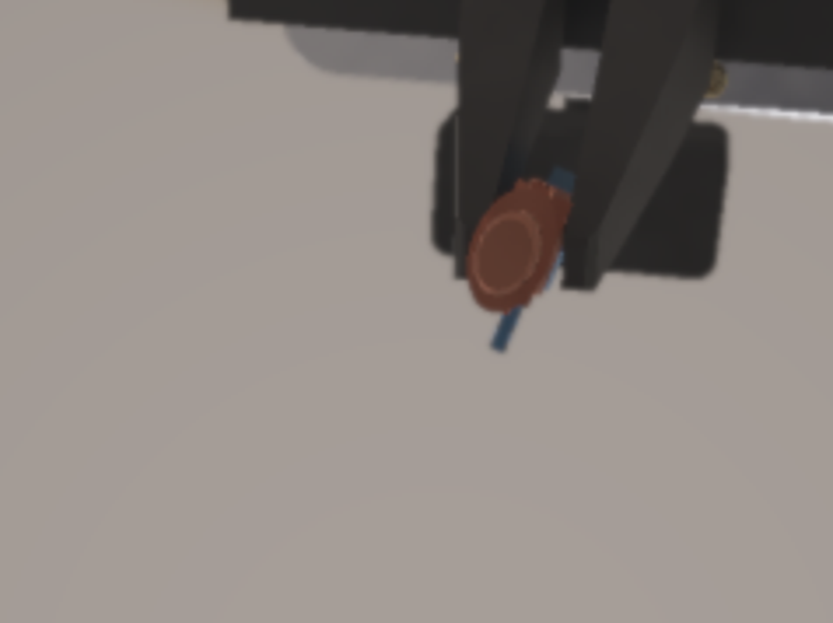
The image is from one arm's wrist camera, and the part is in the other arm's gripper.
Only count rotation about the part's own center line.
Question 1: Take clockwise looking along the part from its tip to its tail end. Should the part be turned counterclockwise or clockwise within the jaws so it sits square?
counterclockwise

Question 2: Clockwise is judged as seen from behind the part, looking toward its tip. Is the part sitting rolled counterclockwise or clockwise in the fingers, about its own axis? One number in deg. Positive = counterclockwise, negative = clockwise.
18

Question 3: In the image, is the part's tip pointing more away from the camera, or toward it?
toward

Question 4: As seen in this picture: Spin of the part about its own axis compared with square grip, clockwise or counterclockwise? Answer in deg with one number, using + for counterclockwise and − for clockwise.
-18

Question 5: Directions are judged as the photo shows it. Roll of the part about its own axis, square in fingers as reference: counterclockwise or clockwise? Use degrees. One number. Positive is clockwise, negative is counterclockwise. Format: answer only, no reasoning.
18
